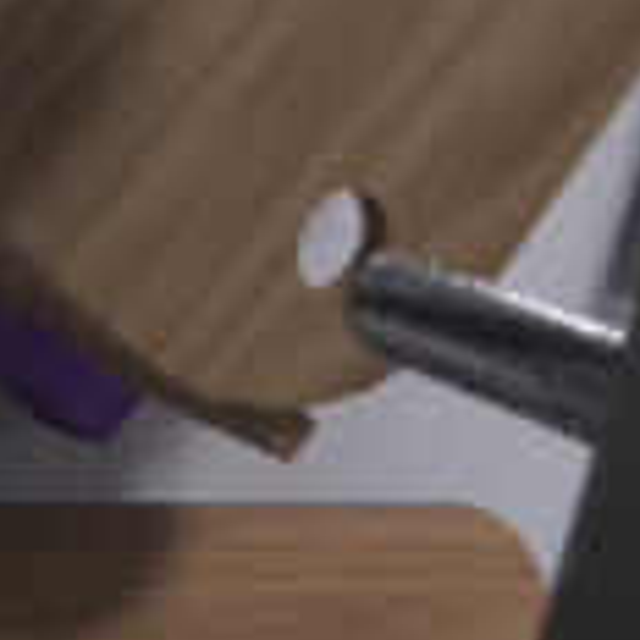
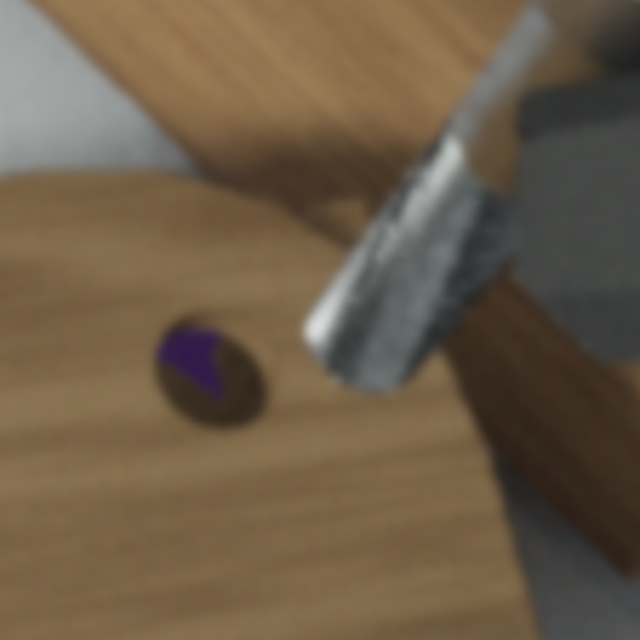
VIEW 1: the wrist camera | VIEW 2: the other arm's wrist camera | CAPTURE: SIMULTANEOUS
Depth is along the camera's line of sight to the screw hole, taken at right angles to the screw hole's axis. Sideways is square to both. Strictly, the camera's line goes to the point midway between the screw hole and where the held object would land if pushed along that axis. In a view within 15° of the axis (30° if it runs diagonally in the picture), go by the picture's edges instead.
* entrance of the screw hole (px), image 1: (344, 243)
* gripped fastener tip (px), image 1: (382, 299)
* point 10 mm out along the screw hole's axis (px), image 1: (443, 276)
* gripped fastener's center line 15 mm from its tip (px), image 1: (560, 371)
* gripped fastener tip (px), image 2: (365, 341)
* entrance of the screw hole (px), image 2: (218, 369)
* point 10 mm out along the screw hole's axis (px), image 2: (270, 295)
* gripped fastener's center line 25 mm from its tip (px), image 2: (560, 85)
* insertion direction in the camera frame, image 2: [-0.07, 0.31, 0.95]
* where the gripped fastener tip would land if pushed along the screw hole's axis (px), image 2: (302, 417)
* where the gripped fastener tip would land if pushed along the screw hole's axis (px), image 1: (275, 261)
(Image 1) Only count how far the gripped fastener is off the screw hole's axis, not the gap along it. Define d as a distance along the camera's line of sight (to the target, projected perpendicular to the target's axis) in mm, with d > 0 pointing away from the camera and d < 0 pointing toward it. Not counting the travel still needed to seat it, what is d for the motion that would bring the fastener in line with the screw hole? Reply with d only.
5
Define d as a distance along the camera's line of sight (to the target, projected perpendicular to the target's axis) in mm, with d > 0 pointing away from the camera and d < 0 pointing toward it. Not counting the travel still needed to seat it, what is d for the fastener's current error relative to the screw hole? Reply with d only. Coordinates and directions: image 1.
-5
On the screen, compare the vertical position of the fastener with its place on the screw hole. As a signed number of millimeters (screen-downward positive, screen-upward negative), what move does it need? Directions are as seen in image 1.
-2 mm
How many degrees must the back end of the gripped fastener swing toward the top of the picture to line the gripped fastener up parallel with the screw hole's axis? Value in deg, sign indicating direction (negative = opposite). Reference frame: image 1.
2
